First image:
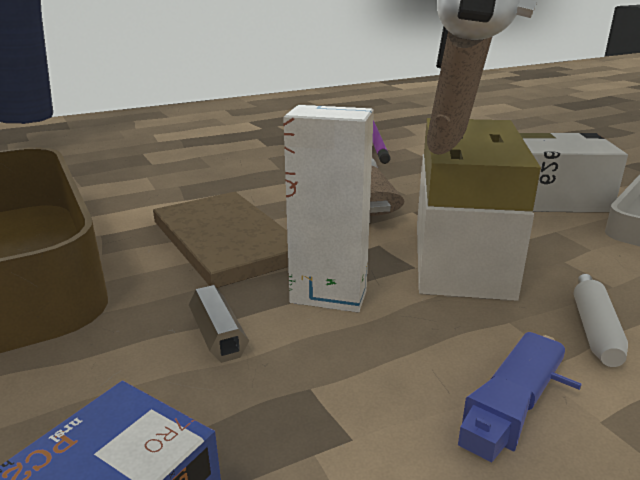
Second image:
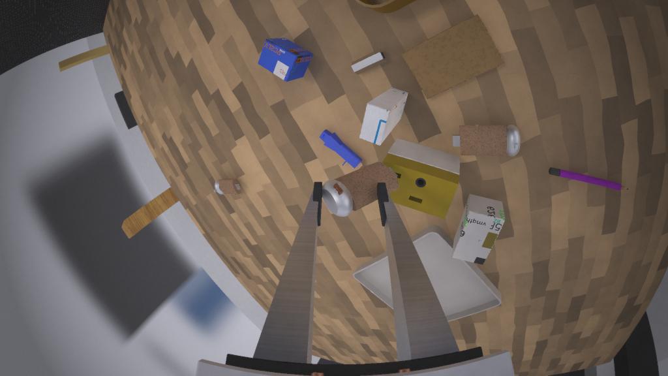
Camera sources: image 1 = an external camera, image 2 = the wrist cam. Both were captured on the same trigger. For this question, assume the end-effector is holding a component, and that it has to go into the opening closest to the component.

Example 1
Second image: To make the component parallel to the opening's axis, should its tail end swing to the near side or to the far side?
near side

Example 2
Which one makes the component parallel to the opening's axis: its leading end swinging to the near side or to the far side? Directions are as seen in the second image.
far side

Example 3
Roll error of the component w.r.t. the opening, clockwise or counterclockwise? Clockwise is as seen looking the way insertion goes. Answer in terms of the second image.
clockwise

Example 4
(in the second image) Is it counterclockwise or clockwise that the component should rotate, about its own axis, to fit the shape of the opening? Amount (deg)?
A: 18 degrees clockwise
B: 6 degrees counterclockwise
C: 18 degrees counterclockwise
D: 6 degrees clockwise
C

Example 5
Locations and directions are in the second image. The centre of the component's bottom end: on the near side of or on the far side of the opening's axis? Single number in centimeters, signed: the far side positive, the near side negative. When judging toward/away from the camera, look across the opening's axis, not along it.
-0.45

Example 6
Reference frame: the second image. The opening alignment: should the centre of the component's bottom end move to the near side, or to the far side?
far side

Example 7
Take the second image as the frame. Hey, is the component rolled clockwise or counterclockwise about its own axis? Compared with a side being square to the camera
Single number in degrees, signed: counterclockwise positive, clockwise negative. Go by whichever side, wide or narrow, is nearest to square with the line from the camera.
25

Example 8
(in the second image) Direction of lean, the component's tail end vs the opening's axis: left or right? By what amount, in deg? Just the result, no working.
left, 27 degrees

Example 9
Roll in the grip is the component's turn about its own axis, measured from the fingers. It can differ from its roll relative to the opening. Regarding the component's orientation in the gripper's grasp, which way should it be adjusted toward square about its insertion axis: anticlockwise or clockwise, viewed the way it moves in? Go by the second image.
Anticlockwise
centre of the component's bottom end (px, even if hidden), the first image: (444, 141)
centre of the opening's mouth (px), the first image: (456, 154)
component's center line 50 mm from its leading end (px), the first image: (473, 24)
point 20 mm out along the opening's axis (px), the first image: (461, 101)
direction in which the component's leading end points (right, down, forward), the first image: [0.02, 0.56, 0.83]
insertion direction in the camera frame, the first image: [0.01, 0.89, 0.45]
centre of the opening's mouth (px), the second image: (394, 174)
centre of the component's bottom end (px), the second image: (393, 172)
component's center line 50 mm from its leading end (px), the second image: (345, 194)
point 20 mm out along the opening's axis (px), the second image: (388, 186)
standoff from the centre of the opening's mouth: 0.51 cm
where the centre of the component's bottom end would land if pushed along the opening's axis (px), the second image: (394, 169)
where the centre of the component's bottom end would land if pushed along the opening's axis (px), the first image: (443, 154)

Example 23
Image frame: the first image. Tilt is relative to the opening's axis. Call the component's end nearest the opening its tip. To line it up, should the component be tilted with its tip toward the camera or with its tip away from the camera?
Tilt it 28° with its tip toward the camera.

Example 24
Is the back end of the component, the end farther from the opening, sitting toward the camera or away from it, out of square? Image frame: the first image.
Toward the camera
